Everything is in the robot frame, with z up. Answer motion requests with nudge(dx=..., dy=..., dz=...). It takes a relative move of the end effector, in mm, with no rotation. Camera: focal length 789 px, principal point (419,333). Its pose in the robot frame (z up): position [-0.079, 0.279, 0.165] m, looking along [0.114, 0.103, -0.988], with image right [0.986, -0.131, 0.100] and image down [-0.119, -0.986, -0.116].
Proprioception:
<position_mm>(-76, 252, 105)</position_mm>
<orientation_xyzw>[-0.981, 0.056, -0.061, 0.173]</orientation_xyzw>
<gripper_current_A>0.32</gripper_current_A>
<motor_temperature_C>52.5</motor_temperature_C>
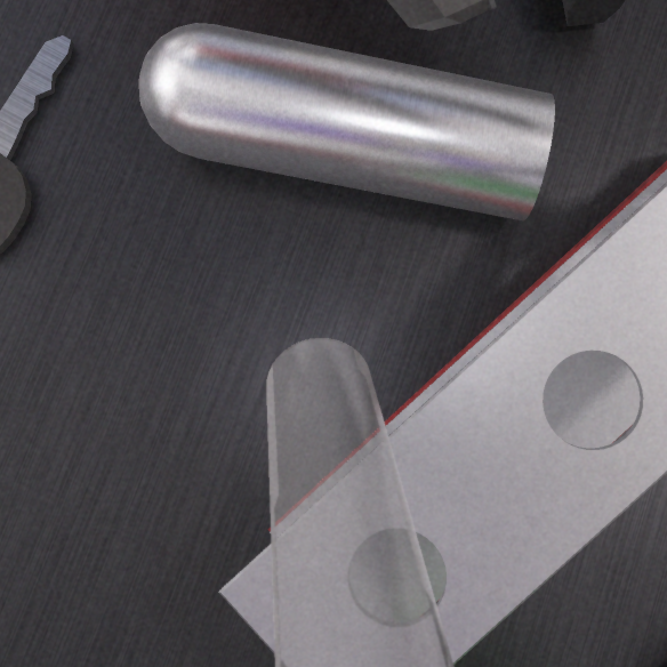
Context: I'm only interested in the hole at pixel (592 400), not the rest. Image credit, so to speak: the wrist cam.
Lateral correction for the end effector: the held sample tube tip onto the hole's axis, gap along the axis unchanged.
nudge(dx=39, dy=-9, dz=5)

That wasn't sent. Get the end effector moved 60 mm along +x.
nudge(dx=60, dy=0, dz=0)
